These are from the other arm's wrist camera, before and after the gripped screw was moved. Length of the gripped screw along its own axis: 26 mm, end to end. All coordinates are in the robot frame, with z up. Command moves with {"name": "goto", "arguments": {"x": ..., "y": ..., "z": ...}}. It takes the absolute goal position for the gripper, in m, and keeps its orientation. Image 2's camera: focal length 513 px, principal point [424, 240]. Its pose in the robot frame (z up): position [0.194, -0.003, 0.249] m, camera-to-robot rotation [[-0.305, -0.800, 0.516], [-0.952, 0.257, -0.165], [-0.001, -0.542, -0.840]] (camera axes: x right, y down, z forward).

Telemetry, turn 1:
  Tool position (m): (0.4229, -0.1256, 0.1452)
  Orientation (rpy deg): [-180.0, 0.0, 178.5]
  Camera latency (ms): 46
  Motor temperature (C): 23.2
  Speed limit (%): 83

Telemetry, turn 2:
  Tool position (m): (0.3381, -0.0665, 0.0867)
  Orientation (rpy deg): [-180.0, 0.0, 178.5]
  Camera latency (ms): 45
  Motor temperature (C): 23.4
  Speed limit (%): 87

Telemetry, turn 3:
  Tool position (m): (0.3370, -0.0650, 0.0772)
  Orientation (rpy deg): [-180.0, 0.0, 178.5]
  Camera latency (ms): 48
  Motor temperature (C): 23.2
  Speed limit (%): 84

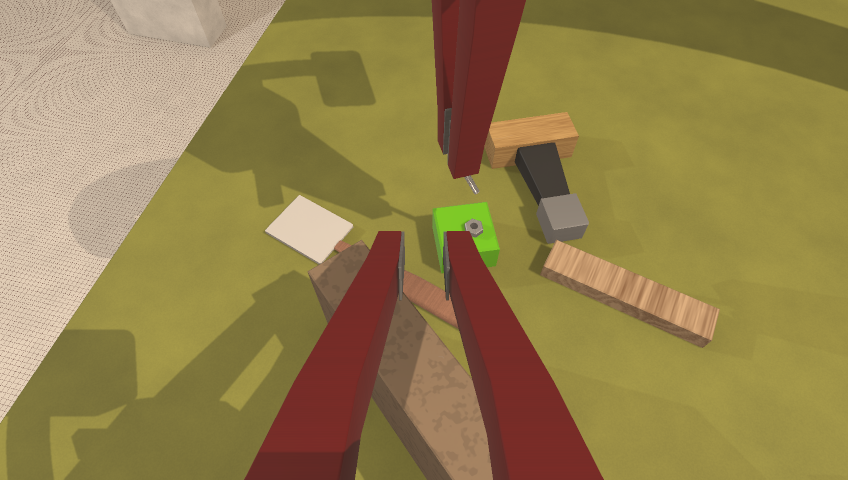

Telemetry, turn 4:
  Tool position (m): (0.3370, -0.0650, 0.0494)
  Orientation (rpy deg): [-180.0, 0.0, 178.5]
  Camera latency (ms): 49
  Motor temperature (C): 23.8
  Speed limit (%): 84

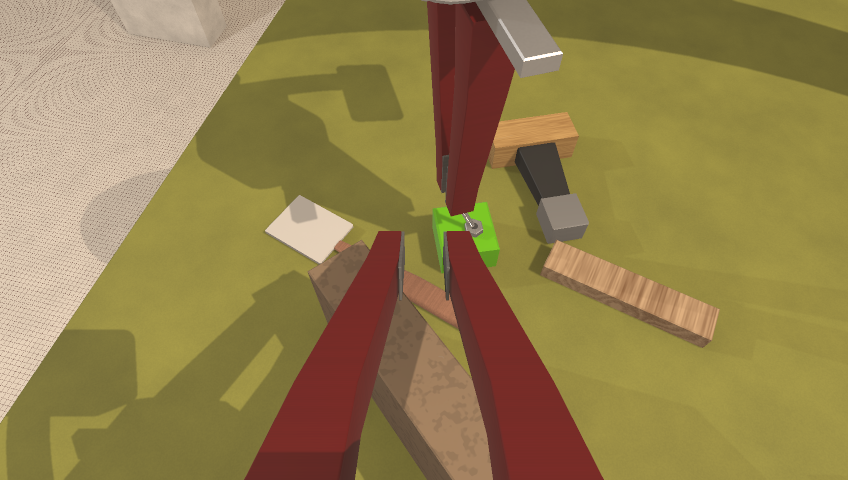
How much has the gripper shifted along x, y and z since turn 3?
(0.0000, 0.0000, -0.0278)
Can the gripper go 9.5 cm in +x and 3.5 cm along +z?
{"name": "goto", "arguments": {"x": 0.4320, "y": -0.0650, "z": 0.0844}}
